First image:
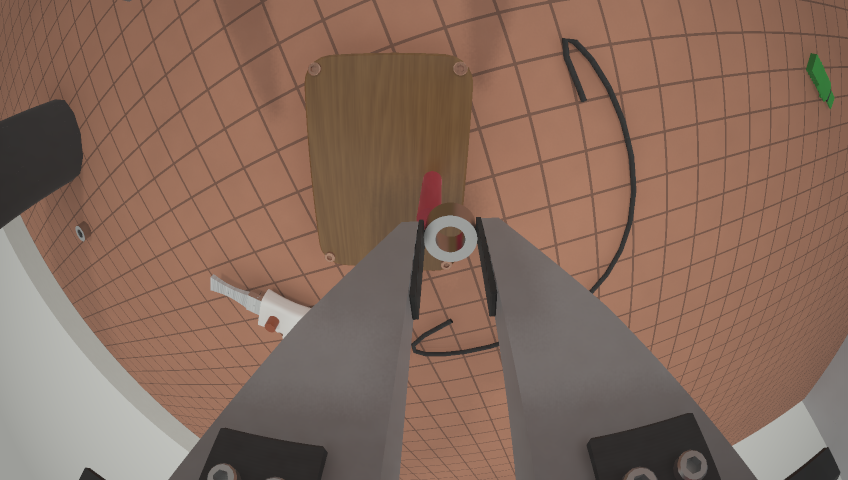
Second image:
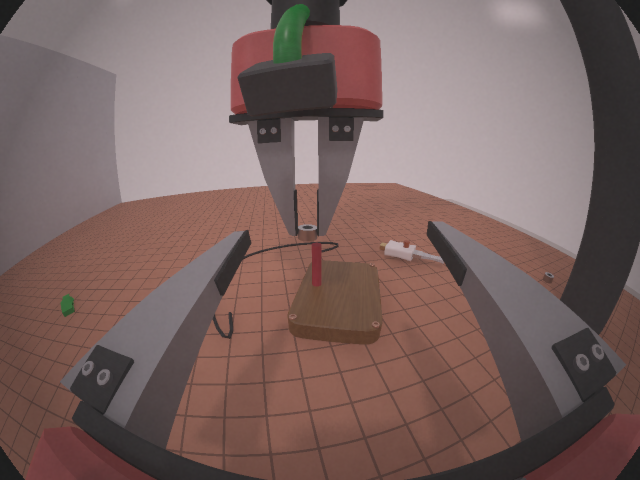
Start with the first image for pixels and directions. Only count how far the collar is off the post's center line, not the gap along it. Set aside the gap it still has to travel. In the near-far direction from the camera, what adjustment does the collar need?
Move it farther from the camera.
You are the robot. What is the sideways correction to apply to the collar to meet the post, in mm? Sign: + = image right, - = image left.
-7.1 mm
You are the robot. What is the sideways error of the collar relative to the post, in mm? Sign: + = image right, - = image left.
+7.1 mm
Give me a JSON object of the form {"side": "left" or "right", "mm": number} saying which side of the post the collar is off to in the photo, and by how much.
{"side": "right", "mm": 7.1}
